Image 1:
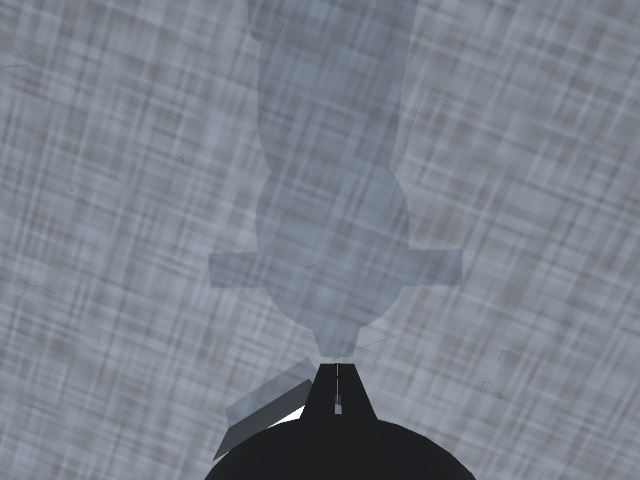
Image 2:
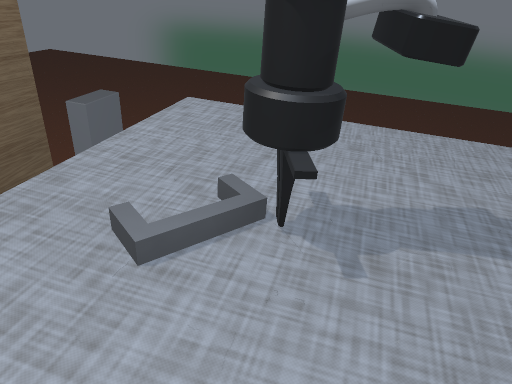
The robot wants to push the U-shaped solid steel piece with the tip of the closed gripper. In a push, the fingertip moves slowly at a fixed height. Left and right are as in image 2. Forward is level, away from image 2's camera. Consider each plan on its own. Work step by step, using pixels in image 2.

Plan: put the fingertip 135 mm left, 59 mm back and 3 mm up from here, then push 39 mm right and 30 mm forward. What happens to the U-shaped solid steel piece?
Center of mass: [196, 217]
Path: [84, 257] to [153, 234]
The line of the push goes through the center of mass.
That leaves almost no lever to turn it.
Answer: It slides along with almost no turn.

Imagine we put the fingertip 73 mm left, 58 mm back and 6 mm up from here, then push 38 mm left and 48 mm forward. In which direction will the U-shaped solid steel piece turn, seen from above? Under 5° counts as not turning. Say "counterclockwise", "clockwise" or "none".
Center of mass: [196, 217]
Path: [177, 256] to [140, 214]
Looking along the push, its line passes 36 mm left of the center of mass.
Pushing on the left turns it clockwise.
Answer: clockwise

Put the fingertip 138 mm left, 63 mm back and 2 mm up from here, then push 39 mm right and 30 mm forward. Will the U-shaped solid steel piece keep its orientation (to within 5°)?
Center of mass: [196, 217]
Path: [78, 260] to [149, 237]
Looking along the push, its line passes 2 mm right of the center of mass.
That leaves almost no lever to turn it.
Answer: Yes.

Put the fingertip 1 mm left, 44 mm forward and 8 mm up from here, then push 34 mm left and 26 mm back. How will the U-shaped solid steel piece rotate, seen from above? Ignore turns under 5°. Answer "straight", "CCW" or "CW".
Center of mass: [196, 217]
Path: [276, 187] to [238, 199]
The line of the push goes through the center of mass.
That leaves almost no lever to turn it.
Answer: straight

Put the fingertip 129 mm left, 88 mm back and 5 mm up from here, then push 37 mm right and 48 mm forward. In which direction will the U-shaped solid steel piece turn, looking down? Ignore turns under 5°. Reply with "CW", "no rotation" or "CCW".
Center of mass: [196, 217]
Path: [74, 284] to [155, 240]
The line of the push goes through the center of mass.
That leaves almost no lever to turn it.
Answer: no rotation

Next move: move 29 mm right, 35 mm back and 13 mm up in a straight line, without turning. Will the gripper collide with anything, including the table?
Path of the gripper's tip: [279, 222] to [323, 235]
Height above the table: 6 mm to 19 mm
Nothing is in the way.
Answer: No.

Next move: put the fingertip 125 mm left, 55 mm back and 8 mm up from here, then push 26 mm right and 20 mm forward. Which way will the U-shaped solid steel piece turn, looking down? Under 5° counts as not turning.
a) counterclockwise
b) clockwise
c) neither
Center of mass: [196, 217]
Path: [101, 247] to [148, 231]
Looking along the push, its line passes 3 mm right of the center of mass.
That leaves almost no lever to turn it.
Answer: c

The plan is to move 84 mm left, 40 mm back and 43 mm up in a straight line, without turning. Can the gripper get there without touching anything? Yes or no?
Path of the gripper's tip: [279, 222] to [164, 194]
Height above the table: 6 mm to 49 mm
Nothing is in the way.
Answer: Yes
